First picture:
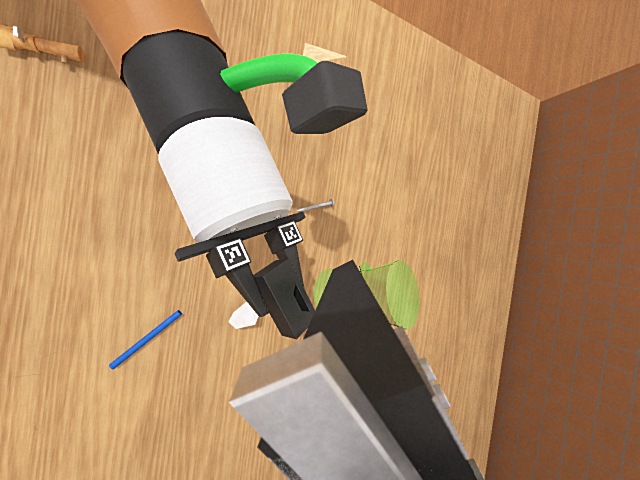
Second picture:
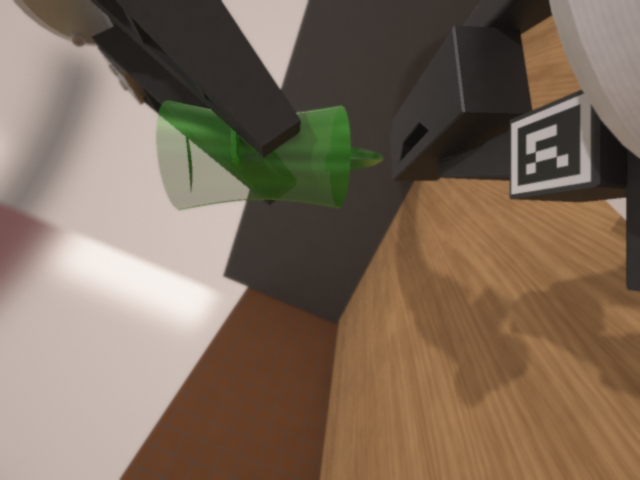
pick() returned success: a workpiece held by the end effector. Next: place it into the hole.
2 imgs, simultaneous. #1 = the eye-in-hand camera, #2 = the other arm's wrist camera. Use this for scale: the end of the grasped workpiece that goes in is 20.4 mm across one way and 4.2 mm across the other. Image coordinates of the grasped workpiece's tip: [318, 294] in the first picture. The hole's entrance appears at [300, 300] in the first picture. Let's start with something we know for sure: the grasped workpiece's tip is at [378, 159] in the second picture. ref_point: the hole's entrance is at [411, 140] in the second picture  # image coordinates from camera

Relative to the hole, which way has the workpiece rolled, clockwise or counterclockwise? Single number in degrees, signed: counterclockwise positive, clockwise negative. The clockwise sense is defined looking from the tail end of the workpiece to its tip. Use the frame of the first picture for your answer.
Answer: -12
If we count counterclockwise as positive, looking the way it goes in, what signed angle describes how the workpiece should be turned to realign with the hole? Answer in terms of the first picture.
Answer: 12°
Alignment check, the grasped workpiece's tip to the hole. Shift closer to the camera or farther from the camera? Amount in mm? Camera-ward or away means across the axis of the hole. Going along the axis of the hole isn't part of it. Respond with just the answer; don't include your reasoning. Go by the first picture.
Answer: Closer, 5 mm
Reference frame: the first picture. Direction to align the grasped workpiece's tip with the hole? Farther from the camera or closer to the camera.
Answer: Closer
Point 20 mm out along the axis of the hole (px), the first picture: [320, 301]
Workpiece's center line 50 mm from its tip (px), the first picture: [383, 293]
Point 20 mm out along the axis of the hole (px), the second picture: [351, 139]
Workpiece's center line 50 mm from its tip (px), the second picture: [217, 158]
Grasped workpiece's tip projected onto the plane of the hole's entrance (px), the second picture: [413, 159]
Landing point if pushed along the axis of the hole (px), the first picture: [306, 293]
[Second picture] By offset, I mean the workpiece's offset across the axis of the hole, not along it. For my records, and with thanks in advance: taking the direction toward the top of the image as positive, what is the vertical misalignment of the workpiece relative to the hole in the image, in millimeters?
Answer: -6 mm
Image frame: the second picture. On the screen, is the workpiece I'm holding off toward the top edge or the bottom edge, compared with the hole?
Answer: bottom
